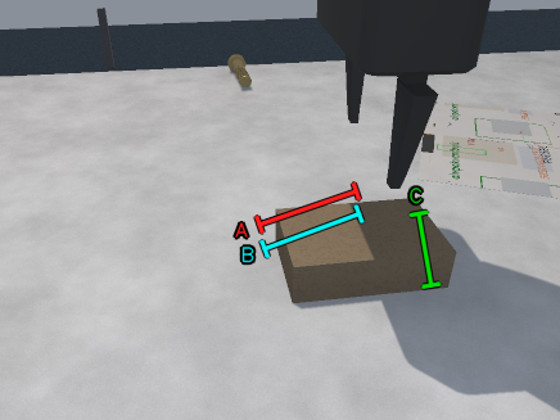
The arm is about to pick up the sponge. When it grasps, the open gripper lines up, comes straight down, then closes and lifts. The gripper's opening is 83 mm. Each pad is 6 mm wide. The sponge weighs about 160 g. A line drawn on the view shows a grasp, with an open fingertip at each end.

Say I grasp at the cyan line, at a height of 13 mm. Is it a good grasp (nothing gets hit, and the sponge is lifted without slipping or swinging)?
No
